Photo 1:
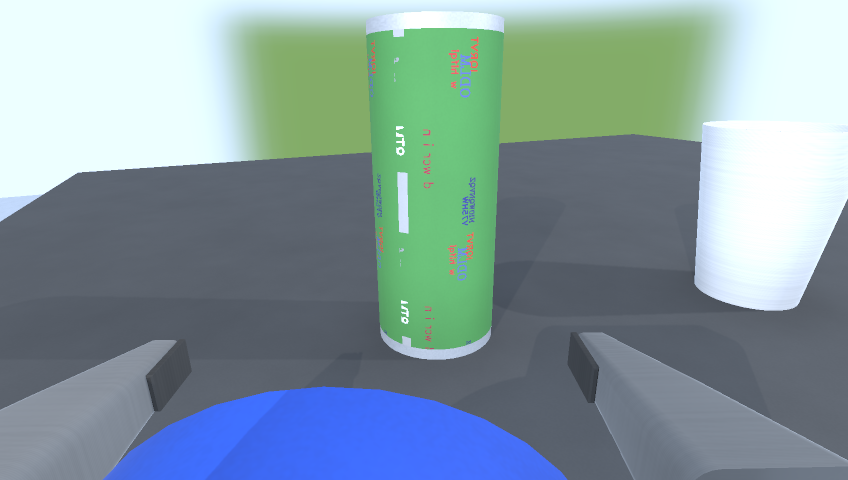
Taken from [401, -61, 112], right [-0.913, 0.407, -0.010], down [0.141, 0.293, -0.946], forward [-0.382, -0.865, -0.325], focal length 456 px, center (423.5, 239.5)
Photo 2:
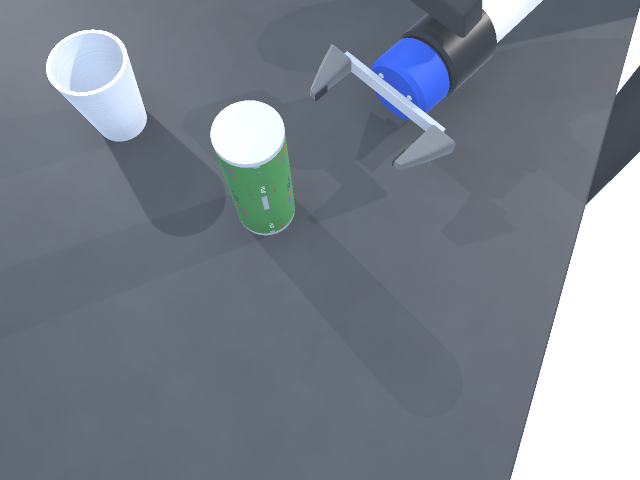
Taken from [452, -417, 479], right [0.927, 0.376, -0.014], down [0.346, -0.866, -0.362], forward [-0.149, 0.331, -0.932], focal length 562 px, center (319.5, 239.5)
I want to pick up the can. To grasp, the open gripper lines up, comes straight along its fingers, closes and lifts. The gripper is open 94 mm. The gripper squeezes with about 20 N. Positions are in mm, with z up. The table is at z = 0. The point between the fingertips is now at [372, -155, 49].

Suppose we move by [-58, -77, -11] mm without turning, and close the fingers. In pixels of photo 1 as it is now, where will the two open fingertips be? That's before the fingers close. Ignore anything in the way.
[344, 257] and [552, 253]

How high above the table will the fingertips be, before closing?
38 mm

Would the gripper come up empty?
No.

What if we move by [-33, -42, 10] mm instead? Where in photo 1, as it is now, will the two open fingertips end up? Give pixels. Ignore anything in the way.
[295, 244] and [565, 240]

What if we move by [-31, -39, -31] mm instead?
[301, 353] and [555, 348]
